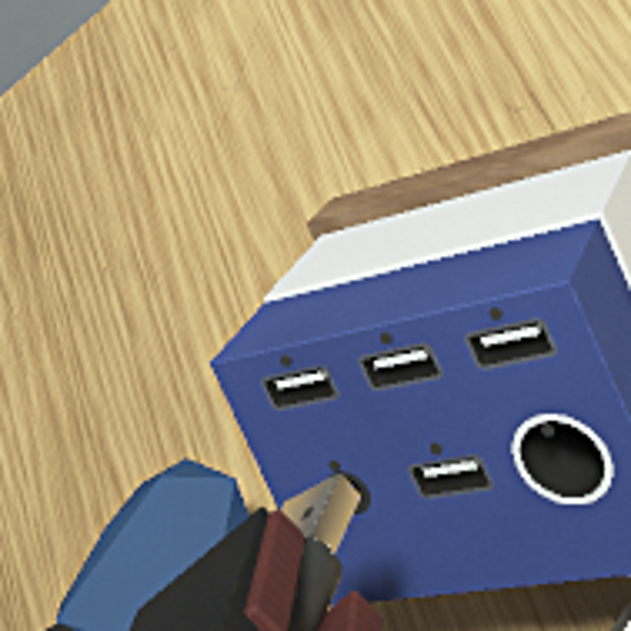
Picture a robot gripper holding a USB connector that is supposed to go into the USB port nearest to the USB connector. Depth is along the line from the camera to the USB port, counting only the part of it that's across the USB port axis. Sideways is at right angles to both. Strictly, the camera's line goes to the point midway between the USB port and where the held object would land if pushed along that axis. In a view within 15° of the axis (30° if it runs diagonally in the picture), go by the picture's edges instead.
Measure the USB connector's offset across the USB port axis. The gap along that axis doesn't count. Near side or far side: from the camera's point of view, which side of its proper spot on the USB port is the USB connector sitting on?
Near side
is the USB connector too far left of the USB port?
no
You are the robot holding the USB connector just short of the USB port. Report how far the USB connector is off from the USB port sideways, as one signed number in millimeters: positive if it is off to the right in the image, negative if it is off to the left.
+1 mm
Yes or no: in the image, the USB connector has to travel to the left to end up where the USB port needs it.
Yes
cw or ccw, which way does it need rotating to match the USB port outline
cw
